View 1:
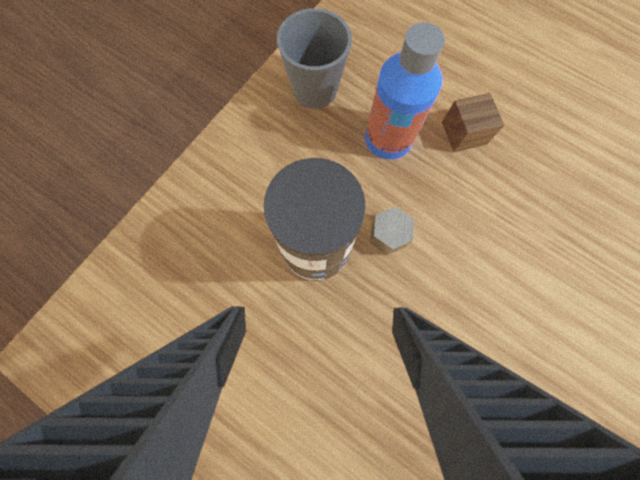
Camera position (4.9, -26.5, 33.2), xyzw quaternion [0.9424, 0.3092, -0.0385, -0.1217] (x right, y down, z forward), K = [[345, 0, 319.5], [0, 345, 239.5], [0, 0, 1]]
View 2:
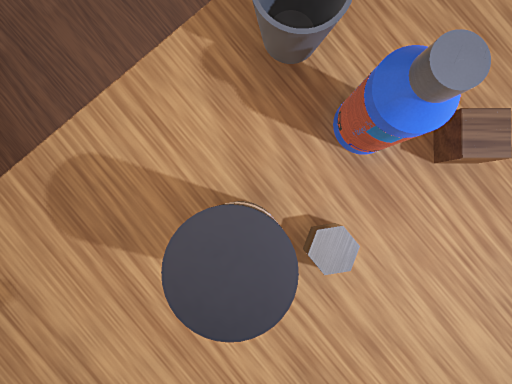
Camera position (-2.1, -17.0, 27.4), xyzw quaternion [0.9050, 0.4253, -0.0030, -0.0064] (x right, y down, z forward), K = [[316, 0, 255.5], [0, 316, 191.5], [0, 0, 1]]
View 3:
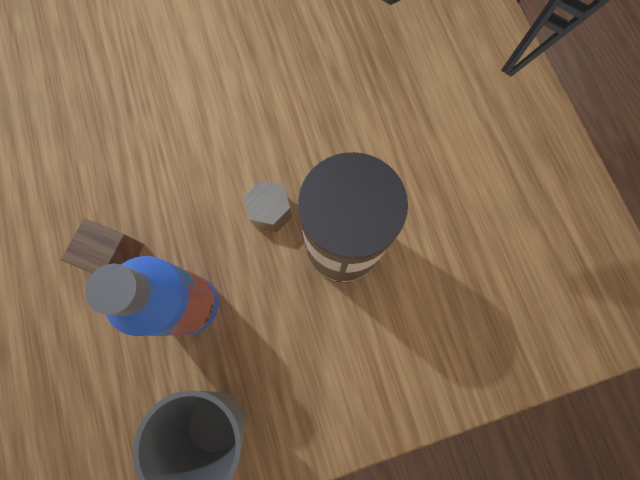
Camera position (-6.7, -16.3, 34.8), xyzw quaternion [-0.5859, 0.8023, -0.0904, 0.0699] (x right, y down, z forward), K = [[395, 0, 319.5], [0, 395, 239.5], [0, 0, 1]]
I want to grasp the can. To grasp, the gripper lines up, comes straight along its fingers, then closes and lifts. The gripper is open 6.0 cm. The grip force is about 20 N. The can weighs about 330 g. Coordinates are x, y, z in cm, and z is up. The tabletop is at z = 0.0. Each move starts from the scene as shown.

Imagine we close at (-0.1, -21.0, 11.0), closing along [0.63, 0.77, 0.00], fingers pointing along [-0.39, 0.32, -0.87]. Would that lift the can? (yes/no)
no

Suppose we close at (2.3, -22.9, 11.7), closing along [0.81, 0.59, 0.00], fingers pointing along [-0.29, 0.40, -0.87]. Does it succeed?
No
